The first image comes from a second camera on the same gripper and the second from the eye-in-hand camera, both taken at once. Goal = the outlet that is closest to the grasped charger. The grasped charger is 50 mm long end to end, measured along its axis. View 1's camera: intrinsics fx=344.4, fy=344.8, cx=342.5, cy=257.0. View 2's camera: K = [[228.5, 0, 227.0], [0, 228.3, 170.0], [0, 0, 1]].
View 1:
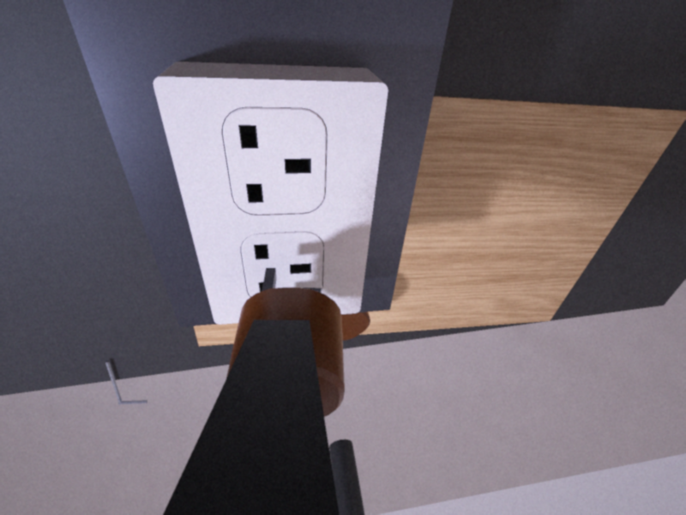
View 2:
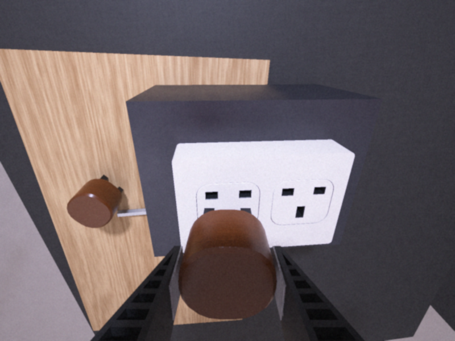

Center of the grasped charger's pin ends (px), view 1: (295, 289)
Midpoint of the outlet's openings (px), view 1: (284, 269)
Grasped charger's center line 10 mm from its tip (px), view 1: (293, 307)
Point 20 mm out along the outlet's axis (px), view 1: (285, 300)
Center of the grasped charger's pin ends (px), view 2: (227, 223)
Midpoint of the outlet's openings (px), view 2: (228, 206)
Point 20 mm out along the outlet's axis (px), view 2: (231, 226)
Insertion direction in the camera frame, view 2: [-0.09, -0.44, 0.89]
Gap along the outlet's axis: 12.1 mm
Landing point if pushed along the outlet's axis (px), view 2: (225, 212)
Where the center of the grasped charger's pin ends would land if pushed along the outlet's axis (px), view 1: (293, 272)
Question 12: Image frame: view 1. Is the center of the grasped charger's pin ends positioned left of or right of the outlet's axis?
Right
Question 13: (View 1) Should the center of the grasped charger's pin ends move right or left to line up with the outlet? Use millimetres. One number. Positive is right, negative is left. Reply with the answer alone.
-4.2
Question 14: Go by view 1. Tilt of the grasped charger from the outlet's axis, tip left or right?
Right
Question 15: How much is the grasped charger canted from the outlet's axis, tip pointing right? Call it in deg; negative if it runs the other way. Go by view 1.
7
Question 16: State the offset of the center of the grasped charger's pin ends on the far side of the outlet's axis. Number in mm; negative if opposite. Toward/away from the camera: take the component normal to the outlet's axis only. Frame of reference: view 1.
1.8
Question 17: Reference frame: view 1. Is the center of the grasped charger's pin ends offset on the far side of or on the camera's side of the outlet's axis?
Far side
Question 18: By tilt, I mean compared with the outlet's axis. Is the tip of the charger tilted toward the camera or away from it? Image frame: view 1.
toward
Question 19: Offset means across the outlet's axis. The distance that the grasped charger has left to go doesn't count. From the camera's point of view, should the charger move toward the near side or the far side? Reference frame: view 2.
Toward the near side.
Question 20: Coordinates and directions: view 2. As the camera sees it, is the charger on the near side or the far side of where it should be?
the far side
